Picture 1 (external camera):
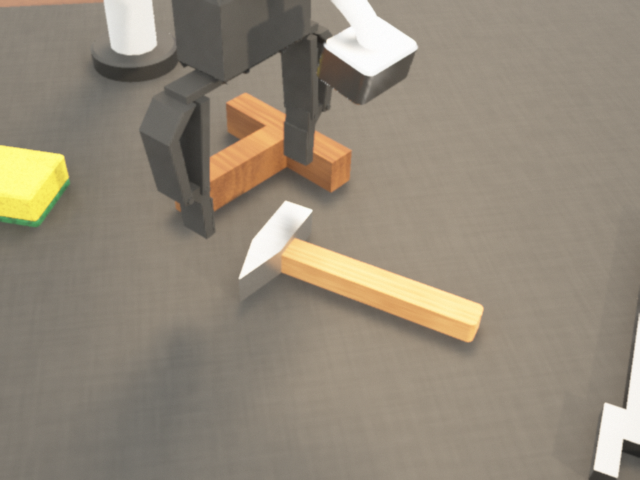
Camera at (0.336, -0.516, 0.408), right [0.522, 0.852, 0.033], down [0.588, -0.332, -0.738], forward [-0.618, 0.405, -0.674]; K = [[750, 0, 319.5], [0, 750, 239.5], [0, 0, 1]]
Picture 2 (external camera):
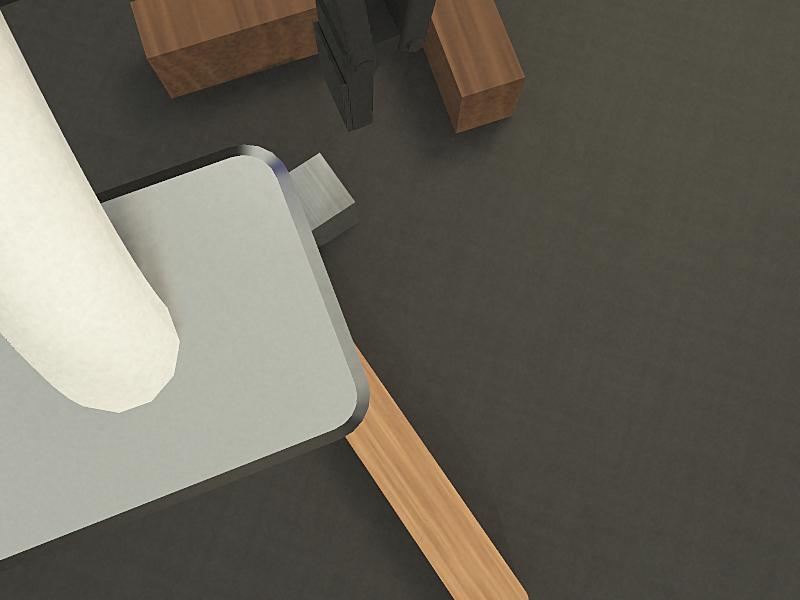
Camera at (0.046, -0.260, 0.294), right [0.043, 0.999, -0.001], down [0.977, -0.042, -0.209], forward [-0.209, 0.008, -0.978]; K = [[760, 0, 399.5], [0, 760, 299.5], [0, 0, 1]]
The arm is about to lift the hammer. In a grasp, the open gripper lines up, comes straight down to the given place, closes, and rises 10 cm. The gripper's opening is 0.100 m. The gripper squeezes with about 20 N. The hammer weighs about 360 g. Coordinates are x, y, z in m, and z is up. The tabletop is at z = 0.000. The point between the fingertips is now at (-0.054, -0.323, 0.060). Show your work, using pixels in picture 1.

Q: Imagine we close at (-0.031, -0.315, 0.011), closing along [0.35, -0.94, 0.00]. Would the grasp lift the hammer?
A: Open fingertips: (231, 290) and (316, 221)
Their height above the table: 0.011 m
Way in: clear.
The fingers overlap it by 0.013 m from their tips.
Width at the pads: 0.093 m
Once gripped, the pads press on it head-on.
Weight: about 360 g
Center of mass: (286, 248), 0.009 m horizontally from the middle of where it's gripped
The pads can hold that.
Answer: Yes
